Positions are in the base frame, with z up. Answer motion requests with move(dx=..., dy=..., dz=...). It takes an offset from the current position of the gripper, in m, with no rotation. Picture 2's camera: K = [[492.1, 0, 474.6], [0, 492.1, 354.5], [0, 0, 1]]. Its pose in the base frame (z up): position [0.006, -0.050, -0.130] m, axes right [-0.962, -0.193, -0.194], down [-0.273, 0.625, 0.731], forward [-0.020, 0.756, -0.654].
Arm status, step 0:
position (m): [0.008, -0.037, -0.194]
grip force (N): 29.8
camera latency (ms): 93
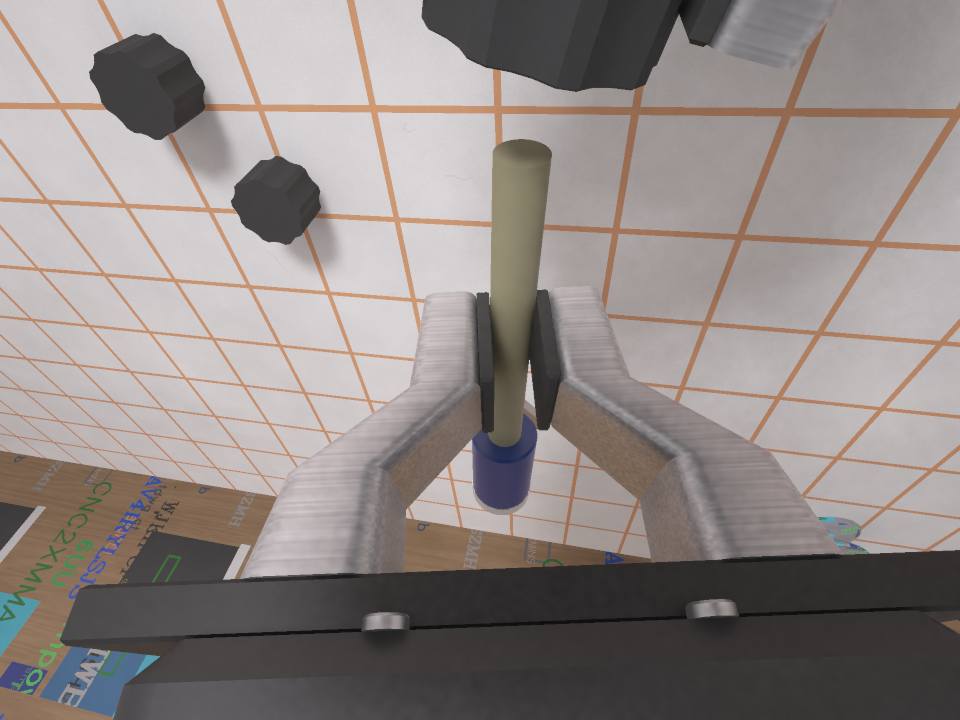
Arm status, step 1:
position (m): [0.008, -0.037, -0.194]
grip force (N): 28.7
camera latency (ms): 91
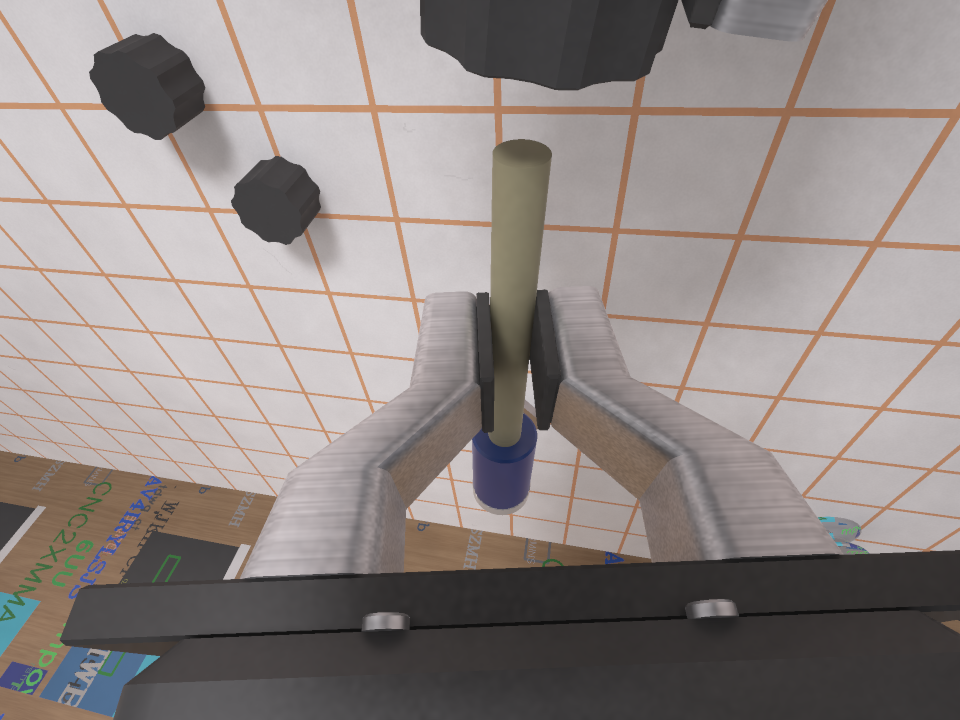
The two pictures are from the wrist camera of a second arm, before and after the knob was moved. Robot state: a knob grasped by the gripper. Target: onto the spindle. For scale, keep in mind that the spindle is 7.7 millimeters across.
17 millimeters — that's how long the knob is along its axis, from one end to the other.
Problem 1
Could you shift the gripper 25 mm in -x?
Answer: move(dx=-0.025, dy=0.000, dz=0.000)
